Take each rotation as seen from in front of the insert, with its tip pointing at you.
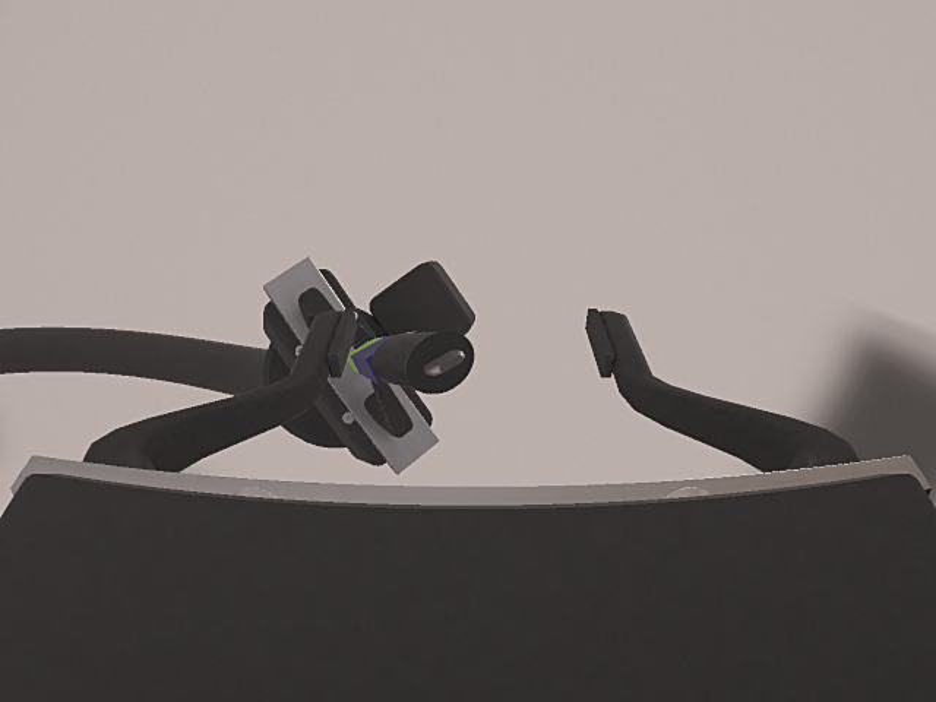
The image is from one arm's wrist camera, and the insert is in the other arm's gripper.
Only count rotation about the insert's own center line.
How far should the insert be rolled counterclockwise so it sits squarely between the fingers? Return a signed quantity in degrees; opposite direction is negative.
6.6
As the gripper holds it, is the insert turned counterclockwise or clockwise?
clockwise
